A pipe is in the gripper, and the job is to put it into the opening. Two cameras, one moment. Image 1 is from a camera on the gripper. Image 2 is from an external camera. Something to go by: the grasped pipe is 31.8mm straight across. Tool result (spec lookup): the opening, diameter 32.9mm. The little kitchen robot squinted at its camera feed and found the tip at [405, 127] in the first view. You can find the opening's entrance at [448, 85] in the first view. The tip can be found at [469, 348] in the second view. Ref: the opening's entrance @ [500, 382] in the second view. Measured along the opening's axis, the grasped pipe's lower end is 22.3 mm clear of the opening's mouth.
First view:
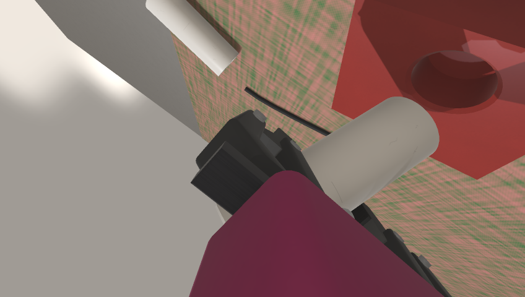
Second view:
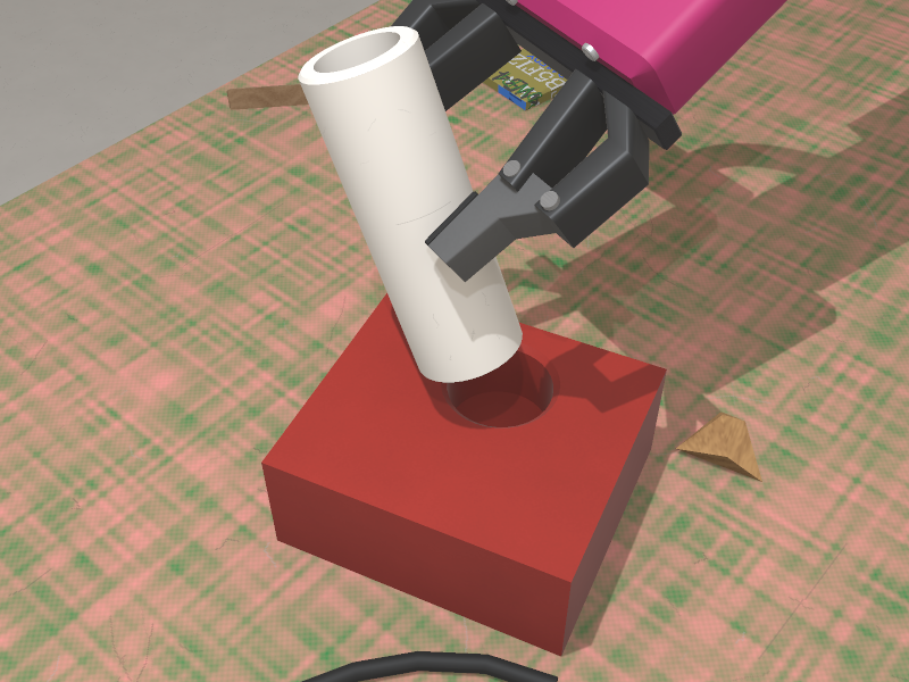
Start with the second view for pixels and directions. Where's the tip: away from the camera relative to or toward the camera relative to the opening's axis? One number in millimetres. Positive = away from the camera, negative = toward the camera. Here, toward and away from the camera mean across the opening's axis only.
-7.4
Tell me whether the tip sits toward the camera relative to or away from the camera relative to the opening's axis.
toward
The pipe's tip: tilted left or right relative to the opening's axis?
right
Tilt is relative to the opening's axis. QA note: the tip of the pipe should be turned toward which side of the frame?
Left
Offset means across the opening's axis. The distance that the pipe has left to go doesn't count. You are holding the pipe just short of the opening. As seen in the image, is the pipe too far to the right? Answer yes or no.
No
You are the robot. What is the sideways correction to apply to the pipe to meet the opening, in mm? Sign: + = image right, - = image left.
+9.4 mm
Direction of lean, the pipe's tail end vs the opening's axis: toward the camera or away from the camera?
away
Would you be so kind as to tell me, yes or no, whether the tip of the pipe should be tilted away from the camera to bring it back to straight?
Yes
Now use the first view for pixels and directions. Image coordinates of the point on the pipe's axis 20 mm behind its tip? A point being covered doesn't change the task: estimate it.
[373, 149]
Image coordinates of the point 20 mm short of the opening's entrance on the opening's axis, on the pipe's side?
[431, 117]
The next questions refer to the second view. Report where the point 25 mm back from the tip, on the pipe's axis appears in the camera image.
[442, 276]
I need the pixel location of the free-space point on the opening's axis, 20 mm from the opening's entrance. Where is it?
[502, 336]
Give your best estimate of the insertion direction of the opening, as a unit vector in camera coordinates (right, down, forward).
[0.00, 0.70, 0.71]
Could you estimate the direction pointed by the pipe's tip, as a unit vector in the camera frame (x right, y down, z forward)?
[0.31, 0.80, 0.51]
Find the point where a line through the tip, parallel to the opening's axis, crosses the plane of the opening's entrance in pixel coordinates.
[469, 399]
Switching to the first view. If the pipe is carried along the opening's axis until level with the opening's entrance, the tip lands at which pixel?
[424, 93]
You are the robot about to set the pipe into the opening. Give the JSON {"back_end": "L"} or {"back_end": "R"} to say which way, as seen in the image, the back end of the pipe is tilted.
{"back_end": "L"}
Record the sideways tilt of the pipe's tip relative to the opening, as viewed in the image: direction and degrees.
Right, 21°
